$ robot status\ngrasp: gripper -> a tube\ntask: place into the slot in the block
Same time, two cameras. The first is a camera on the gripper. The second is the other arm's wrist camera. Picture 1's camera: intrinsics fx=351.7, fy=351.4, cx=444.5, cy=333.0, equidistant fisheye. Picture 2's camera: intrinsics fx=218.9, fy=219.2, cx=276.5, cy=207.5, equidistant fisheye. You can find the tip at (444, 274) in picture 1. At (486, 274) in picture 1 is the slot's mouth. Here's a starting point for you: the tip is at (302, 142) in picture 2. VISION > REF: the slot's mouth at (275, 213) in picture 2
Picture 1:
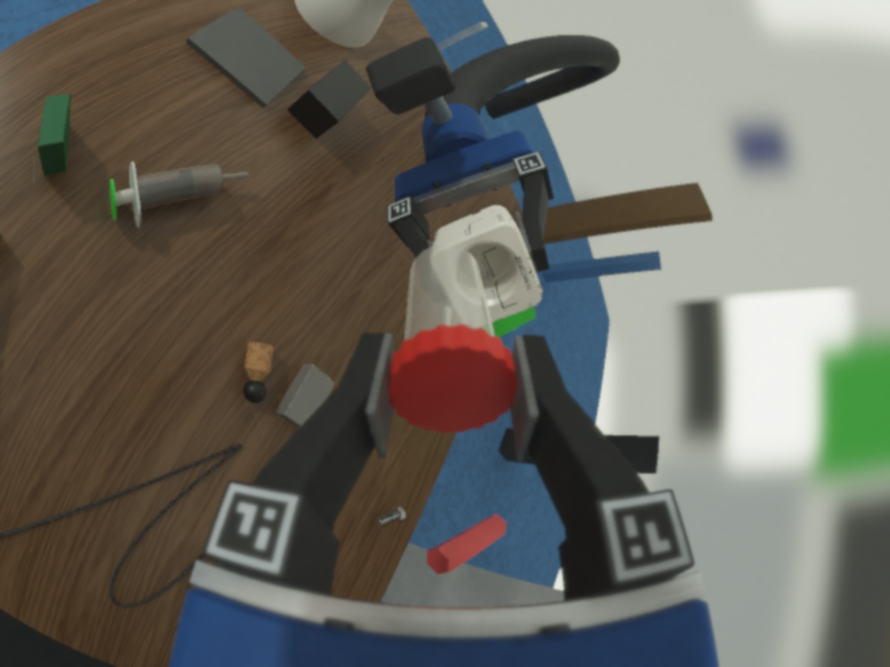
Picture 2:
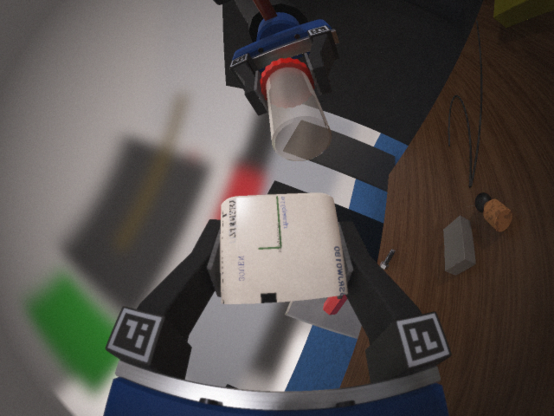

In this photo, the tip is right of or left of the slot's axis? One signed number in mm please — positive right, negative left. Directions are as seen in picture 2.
15.9
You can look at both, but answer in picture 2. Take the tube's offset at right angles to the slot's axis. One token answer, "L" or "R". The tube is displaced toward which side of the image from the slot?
R
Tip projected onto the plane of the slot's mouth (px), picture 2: (311, 194)
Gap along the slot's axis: 27.2 mm
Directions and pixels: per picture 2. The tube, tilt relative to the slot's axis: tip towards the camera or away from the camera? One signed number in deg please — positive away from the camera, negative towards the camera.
-8
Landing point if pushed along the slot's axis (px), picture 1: (446, 252)
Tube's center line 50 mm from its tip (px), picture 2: (289, 90)
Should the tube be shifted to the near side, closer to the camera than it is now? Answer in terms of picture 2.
No
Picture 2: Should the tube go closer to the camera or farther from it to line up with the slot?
Farther
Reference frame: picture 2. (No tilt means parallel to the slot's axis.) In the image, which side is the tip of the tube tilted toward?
Right
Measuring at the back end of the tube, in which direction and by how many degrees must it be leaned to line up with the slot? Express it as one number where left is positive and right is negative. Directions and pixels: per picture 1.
+3°
